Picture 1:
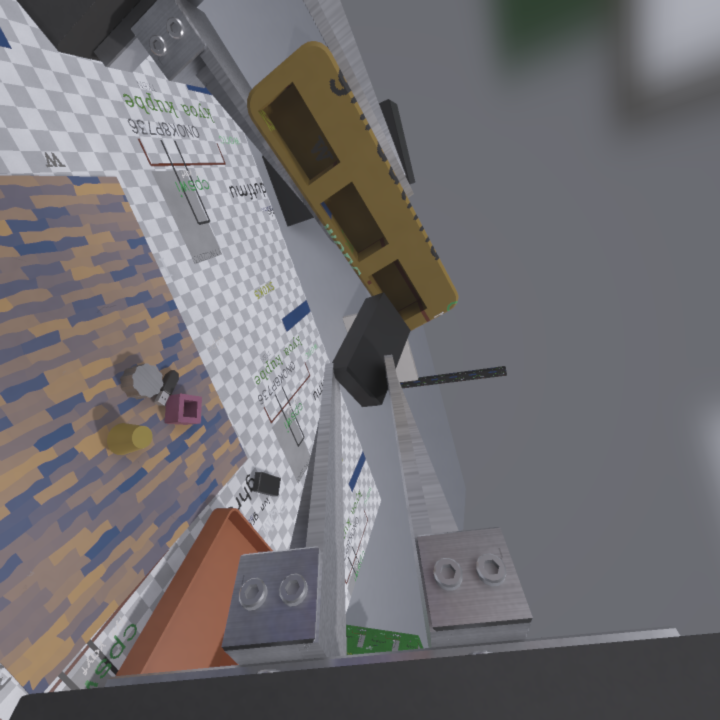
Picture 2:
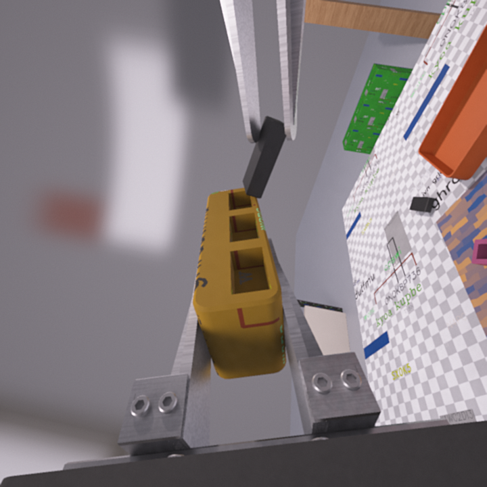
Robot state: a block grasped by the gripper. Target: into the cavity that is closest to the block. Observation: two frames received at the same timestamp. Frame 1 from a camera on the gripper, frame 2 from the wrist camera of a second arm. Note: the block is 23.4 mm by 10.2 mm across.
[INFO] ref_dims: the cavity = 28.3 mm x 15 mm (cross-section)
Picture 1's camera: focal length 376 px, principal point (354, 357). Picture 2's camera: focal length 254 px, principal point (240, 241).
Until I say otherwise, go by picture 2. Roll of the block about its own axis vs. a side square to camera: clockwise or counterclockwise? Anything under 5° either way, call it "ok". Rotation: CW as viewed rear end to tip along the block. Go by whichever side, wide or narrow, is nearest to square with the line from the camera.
counterclockwise

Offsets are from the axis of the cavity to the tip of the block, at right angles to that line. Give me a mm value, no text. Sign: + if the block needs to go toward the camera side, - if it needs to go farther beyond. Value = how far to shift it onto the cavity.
5.1

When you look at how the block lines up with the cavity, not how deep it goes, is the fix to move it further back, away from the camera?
No
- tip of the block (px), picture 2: (250, 190)
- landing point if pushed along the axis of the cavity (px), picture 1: (388, 309)

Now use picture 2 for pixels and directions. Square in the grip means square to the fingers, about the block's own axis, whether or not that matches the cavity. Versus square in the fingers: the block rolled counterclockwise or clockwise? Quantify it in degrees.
counterclockwise, 29°
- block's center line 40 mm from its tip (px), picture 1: (358, 380)
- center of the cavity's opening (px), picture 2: (239, 199)
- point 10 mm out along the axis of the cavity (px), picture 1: (401, 303)

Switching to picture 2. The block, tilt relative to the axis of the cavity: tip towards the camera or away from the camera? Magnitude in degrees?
towards, 1°

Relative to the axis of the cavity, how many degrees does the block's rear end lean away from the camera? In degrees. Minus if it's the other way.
+1
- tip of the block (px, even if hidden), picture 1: (389, 313)

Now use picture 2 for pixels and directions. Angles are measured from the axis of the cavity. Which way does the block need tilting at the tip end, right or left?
Right

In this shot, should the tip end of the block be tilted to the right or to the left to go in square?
It should be tilted to the right.
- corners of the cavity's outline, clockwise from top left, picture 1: (367, 276), (398, 258), (427, 308), (398, 323)
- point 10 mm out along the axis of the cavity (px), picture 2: (237, 185)
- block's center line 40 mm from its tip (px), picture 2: (274, 128)
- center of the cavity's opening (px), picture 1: (398, 293)
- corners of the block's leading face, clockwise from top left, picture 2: (243, 183), (254, 186), (259, 198), (246, 195)
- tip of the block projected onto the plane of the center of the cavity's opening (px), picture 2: (251, 194)
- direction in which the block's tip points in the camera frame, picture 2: [-0.32, 0.81, 0.48]
